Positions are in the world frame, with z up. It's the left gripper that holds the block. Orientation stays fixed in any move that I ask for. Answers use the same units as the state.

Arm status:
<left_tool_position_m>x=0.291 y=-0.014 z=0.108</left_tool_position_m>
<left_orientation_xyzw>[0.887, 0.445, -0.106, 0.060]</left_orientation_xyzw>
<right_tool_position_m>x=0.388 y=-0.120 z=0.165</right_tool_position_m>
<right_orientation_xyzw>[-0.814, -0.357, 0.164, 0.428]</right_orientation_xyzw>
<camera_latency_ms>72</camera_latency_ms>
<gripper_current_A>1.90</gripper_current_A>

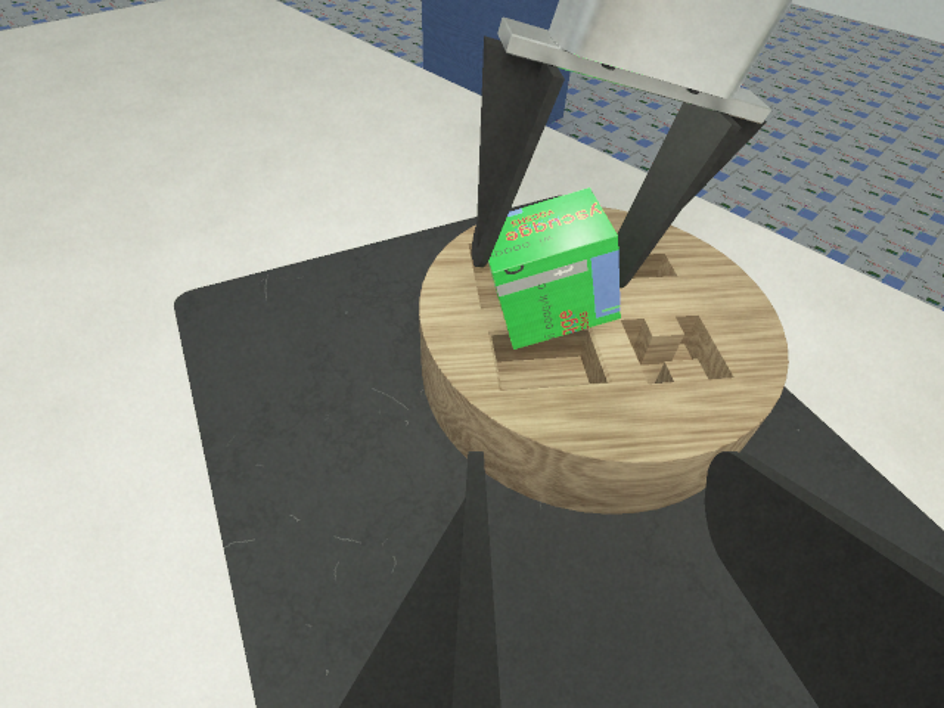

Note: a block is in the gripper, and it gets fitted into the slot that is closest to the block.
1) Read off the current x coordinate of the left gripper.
0.291 m
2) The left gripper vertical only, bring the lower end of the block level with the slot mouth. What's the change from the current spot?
x=0.000 y=0.000 z=-0.029
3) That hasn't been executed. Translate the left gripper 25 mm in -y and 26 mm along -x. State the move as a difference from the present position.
x=-0.026 y=-0.025 z=0.000
